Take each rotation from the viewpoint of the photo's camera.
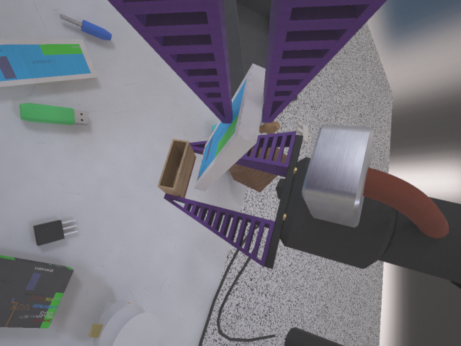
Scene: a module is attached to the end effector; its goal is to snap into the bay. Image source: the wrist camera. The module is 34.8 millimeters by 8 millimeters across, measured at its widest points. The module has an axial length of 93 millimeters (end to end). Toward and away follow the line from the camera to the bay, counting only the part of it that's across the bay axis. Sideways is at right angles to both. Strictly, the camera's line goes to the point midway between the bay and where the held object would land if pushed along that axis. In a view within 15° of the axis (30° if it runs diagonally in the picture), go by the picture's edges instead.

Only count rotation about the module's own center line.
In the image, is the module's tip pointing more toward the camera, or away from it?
away
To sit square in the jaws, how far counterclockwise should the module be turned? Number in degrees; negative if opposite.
11
